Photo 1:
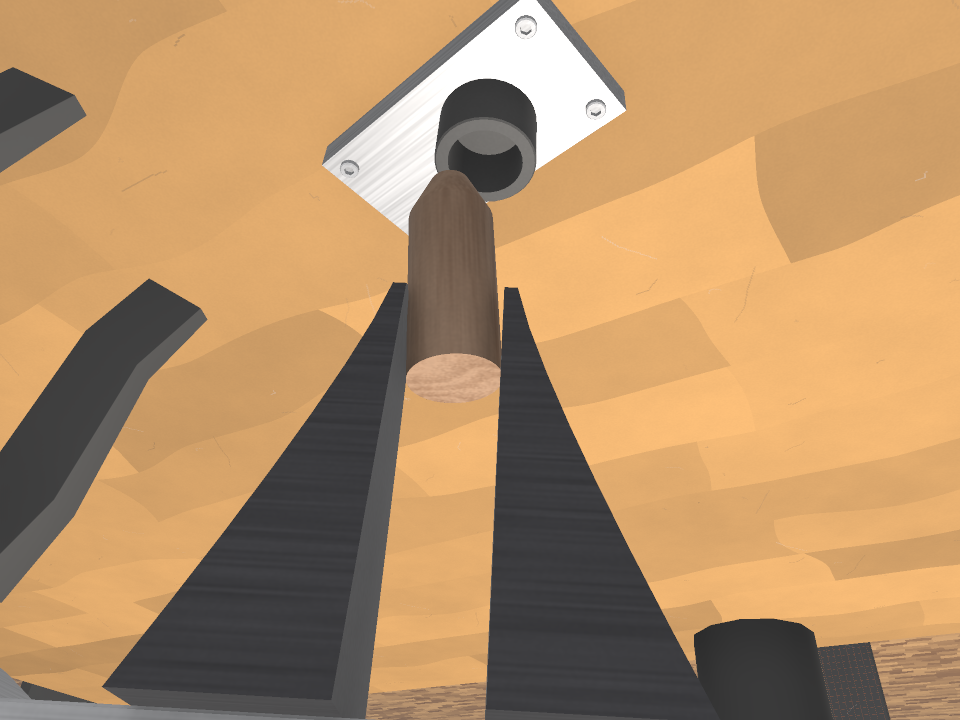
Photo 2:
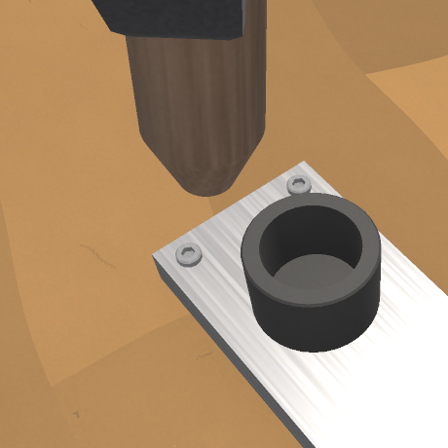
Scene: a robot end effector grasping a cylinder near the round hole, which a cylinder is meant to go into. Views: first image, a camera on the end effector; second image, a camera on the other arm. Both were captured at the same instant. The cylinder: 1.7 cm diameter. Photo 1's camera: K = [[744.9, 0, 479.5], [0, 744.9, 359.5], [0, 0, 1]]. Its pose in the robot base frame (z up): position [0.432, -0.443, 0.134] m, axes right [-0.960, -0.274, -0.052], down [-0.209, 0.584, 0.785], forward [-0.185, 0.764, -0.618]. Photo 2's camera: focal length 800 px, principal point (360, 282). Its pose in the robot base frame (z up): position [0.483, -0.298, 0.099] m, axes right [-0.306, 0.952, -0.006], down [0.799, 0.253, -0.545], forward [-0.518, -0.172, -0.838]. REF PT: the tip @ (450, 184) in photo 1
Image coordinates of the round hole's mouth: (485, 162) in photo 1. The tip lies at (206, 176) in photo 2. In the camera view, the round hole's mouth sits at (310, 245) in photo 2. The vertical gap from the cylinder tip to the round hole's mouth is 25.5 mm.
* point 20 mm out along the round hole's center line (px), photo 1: (480, 217)
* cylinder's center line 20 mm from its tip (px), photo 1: (451, 258)
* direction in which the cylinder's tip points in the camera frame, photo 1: [-0.04, -0.85, 0.53]
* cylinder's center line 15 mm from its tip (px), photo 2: (200, 94)
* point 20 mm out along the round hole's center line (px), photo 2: (303, 171)
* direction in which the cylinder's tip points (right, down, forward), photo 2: [-0.10, 0.61, 0.78]
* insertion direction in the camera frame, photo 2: [0.01, 0.55, 0.84]
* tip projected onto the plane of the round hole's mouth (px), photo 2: (231, 273)
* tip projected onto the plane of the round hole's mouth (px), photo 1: (458, 113)

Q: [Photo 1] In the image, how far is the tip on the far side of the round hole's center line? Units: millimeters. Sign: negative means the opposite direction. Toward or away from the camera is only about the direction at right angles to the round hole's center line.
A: -13

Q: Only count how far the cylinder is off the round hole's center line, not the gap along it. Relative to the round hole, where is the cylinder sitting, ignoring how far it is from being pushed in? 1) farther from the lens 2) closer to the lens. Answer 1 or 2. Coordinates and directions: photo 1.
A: 2

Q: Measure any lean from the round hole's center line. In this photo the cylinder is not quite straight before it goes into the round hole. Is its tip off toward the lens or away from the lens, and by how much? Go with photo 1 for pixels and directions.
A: Toward the lens, 6°

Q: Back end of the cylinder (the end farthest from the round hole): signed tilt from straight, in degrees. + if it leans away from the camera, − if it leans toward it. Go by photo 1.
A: 6°

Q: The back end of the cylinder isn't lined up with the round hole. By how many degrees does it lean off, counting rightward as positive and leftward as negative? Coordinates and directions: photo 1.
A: +6°

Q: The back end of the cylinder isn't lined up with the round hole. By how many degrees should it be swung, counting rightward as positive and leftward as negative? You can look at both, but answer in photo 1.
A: -6°

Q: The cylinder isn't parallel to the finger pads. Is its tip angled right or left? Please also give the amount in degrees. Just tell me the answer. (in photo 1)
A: 5 degrees left
